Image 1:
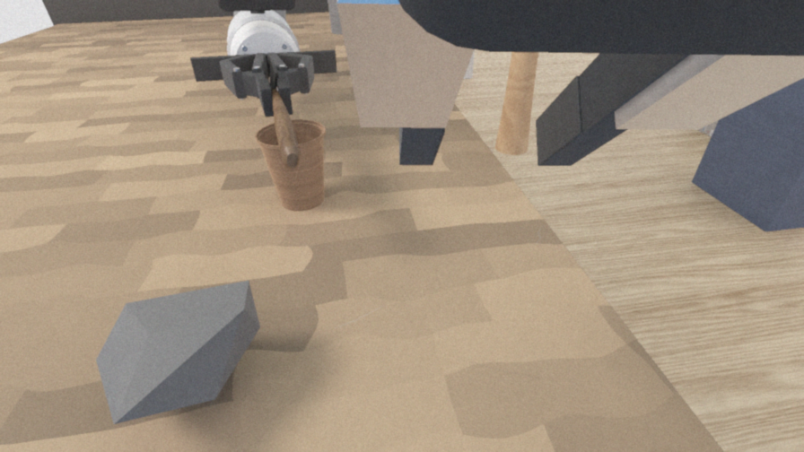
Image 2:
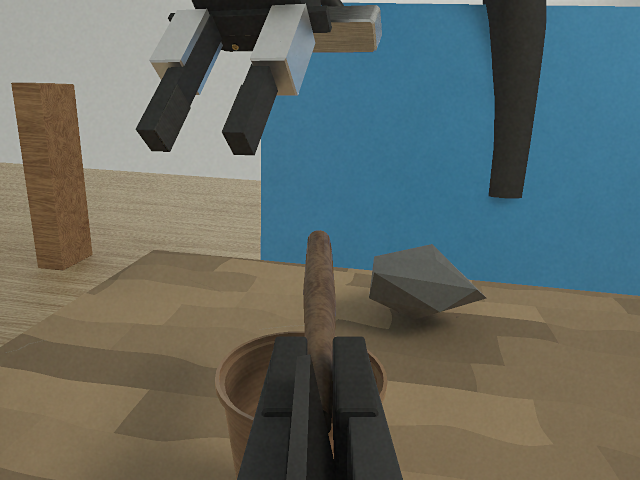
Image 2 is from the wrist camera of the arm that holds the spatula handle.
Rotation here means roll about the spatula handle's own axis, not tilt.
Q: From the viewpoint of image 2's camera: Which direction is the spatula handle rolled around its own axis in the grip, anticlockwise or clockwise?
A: Anticlockwise

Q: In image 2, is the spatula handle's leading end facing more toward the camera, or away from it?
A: Away

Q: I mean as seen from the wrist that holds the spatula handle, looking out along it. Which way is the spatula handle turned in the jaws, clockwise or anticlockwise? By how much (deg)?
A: Anticlockwise, 11°
